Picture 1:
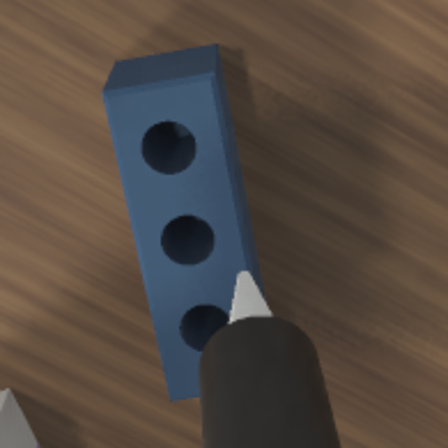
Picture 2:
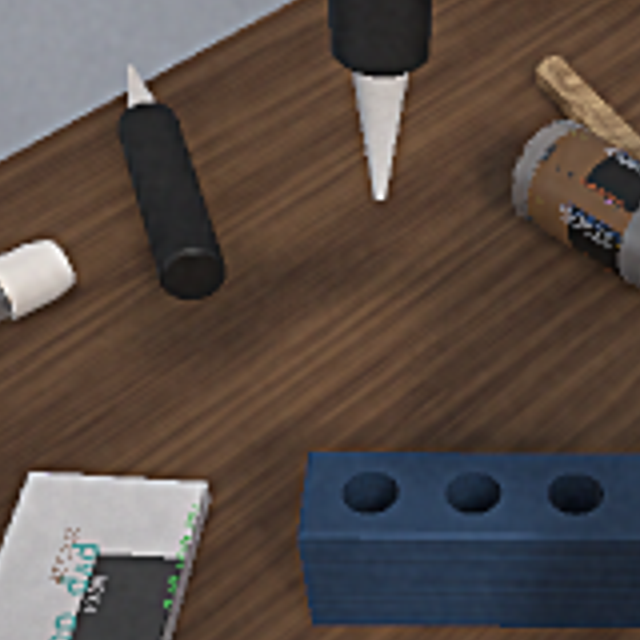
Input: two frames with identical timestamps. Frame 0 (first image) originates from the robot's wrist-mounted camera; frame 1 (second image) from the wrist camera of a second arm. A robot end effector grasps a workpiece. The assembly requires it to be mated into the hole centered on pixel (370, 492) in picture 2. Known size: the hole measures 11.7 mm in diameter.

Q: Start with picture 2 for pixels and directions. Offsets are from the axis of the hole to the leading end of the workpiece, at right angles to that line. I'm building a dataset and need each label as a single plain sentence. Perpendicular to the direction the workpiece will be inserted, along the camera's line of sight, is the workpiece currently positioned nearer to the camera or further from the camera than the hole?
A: It is positioned further from the camera.
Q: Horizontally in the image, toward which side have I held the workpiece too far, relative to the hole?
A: The right.
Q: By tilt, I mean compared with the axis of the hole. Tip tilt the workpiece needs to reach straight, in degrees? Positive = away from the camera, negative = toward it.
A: +3°
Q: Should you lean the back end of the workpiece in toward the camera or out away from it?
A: toward
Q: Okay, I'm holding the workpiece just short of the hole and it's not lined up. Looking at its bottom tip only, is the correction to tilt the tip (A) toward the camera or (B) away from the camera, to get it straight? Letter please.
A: B
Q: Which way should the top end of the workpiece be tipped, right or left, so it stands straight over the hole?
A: It should be tipped left.
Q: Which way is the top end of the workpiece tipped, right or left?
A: It's tipped right.
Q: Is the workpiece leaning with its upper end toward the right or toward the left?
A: Its upper end is leaning toward the right.
